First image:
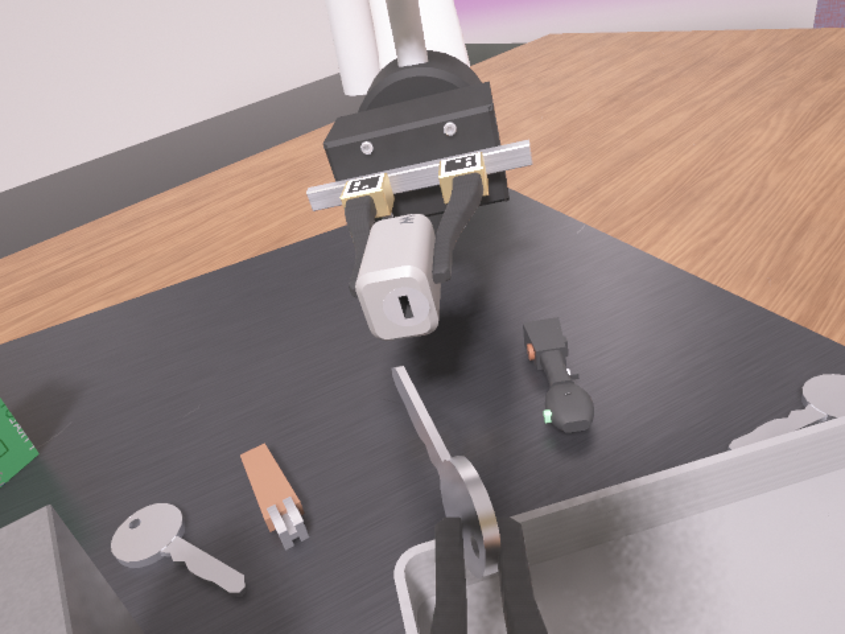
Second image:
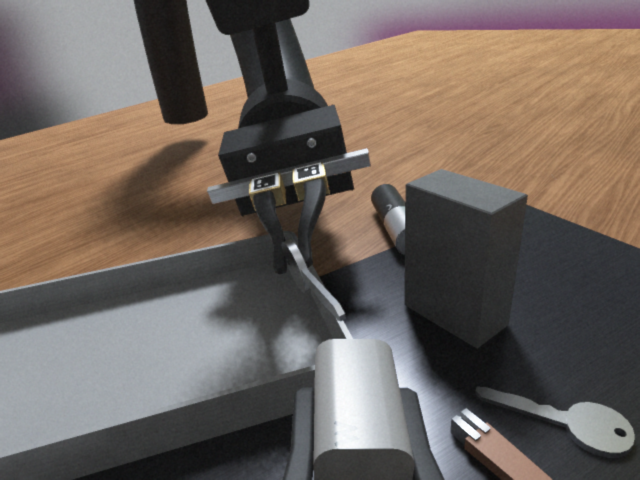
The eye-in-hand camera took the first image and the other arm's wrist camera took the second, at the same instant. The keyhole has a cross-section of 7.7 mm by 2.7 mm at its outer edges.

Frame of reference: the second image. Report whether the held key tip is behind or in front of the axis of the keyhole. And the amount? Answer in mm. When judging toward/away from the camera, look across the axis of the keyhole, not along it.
2.2 mm behind
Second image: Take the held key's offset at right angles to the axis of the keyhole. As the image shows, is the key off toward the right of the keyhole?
Yes
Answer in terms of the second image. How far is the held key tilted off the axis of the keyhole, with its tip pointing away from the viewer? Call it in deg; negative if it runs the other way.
-6
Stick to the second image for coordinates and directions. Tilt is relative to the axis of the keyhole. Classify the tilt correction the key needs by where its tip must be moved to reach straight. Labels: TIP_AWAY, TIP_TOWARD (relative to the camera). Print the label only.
TIP_AWAY
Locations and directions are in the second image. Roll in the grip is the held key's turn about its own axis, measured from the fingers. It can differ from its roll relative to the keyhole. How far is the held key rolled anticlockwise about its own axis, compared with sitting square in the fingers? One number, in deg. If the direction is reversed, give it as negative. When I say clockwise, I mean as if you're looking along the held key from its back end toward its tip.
-1
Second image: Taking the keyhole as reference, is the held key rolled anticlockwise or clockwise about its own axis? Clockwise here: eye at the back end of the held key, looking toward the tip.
Clockwise
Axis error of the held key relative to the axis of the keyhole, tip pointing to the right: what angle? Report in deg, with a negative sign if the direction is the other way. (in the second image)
23
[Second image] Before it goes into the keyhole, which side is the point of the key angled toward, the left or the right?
It's angled toward the right.
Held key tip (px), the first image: [395, 370]
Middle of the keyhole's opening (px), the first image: [406, 307]
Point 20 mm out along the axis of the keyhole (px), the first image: [399, 351]
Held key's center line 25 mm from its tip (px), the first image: [431, 441]
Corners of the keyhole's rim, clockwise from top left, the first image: [397, 296], [407, 295], [414, 317], [405, 319]
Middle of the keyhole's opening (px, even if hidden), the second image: [342, 367]
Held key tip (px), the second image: [342, 317]
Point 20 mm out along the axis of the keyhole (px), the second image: [339, 321]
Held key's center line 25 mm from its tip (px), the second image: [314, 286]
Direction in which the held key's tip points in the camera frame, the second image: [0.38, 0.32, -0.87]
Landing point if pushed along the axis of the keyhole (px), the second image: [346, 372]
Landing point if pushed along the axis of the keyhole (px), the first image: [403, 314]
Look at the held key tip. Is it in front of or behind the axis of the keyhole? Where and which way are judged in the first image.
Behind
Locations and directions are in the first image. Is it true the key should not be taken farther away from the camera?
Yes
